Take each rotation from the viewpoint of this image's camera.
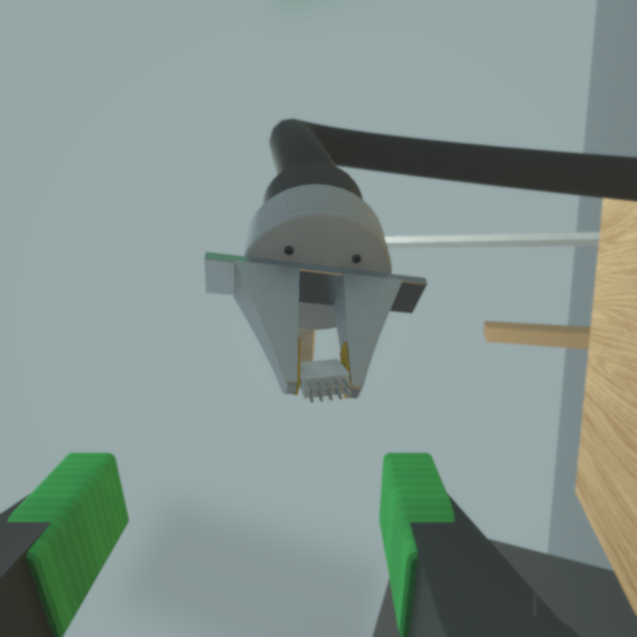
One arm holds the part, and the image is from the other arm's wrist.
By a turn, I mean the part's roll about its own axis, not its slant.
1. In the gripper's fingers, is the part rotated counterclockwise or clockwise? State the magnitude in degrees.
Counterclockwise, 10.0 degrees
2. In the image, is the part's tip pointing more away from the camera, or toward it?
Toward
